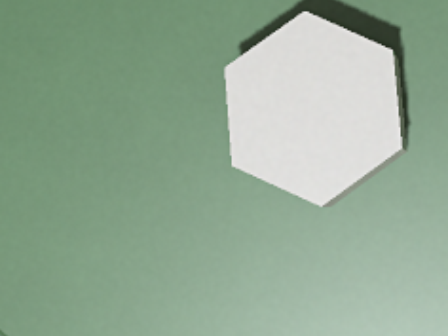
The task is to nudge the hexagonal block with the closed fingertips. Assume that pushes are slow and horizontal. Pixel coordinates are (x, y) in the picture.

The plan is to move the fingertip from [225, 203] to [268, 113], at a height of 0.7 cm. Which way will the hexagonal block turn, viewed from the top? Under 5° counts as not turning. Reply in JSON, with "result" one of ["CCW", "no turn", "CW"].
{"result": "CW"}
